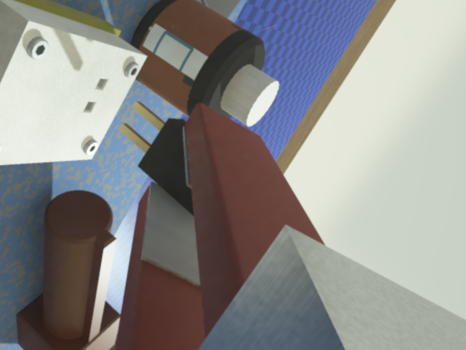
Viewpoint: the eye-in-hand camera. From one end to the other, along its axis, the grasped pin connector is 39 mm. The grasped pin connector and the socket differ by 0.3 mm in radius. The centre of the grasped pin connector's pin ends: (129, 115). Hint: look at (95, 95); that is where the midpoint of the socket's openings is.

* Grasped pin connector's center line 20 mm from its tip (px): (177, 156)
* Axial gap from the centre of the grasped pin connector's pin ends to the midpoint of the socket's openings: 0.0110 m
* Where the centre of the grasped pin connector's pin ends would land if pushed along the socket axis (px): (103, 96)
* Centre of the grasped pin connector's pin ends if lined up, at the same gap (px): (121, 115)
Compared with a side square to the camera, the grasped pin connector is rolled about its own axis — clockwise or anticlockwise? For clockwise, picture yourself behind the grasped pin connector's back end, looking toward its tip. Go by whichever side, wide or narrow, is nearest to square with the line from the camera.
Anticlockwise
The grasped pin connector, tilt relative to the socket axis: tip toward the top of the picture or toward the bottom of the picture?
Up
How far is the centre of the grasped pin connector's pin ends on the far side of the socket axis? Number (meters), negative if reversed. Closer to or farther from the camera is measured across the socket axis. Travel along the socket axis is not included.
0.0039
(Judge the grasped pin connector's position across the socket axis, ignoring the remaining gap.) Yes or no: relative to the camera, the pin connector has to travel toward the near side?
Yes
